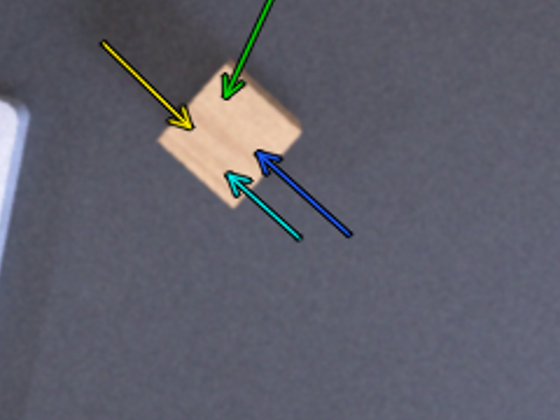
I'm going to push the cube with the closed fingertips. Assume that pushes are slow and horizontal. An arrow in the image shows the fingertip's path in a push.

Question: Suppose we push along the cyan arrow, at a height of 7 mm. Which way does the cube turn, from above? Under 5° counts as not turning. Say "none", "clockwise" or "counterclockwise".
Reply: clockwise
